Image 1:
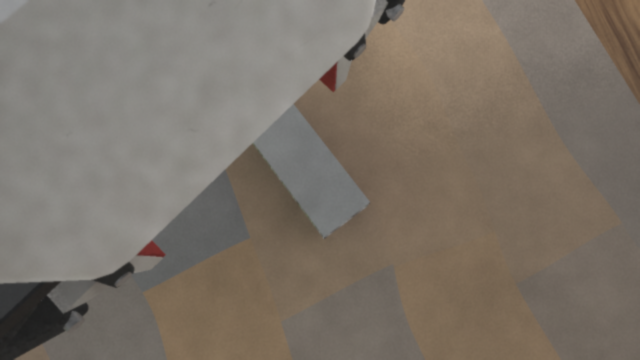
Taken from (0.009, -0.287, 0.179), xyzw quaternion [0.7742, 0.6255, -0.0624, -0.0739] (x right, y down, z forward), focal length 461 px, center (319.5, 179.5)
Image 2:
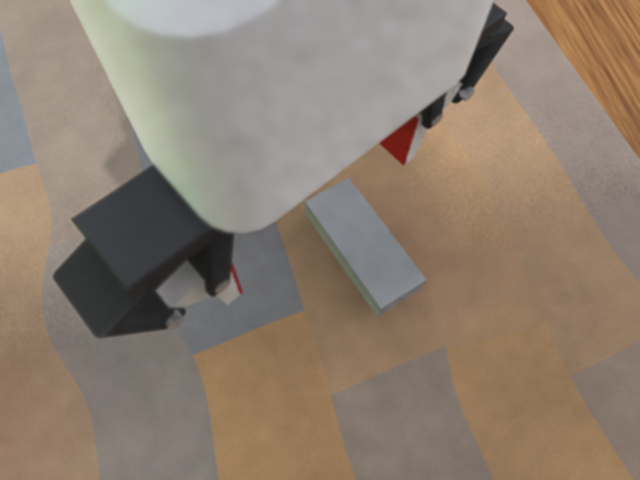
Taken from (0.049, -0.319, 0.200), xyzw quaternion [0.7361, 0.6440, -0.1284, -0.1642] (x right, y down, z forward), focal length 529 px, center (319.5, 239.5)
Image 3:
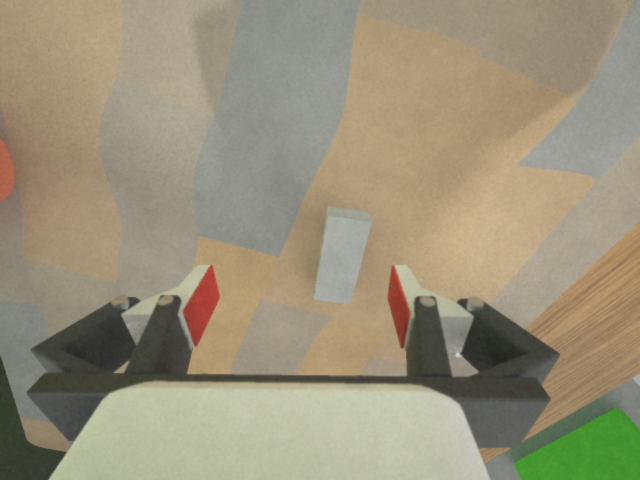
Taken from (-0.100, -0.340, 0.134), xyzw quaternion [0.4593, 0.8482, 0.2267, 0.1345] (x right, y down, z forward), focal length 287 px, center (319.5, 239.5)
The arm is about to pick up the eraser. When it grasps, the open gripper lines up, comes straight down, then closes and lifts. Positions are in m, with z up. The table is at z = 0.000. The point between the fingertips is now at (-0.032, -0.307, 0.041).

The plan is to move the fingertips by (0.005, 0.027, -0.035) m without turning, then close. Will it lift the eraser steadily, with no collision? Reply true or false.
true

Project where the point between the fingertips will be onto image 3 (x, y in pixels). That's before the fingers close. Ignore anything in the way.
(344, 269)

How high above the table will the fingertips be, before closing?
0.007 m

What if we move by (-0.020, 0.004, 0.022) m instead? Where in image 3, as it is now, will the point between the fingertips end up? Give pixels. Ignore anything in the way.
(339, 290)

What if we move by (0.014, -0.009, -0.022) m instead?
(275, 263)

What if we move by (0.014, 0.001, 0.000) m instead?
(287, 304)

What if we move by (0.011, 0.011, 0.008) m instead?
(308, 322)

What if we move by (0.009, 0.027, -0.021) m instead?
(341, 290)
